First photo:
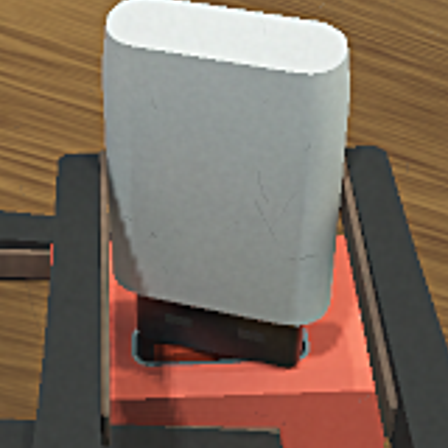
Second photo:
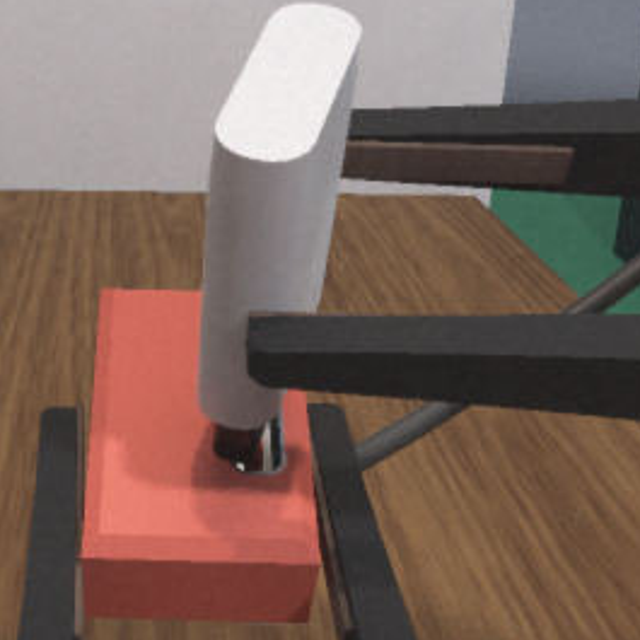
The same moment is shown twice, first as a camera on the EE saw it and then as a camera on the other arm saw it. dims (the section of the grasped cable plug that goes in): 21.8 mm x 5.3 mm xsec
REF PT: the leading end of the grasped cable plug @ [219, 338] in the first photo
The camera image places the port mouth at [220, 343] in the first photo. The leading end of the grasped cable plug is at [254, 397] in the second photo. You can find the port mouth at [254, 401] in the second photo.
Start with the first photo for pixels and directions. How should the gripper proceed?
Turn the grasped cable plug 19° counterclockwise, as seen from its tail end. Then slide it straight in.
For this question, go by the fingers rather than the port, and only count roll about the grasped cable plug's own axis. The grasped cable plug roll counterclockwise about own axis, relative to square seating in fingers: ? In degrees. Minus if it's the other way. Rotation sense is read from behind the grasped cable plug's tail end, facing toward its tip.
-18
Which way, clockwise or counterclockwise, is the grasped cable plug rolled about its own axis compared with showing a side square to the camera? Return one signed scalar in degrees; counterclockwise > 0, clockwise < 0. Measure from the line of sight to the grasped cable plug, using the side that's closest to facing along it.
-13
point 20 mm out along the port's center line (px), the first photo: [223, 235]
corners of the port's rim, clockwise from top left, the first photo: [134, 328], [301, 323], [307, 357], [136, 363]
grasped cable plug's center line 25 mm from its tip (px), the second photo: [270, 259]
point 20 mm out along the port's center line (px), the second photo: [267, 293]
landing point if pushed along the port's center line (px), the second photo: [254, 401]
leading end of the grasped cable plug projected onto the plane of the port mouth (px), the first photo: [219, 342]
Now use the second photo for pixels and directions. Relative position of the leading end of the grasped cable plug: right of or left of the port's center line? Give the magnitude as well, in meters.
0.0001 m left
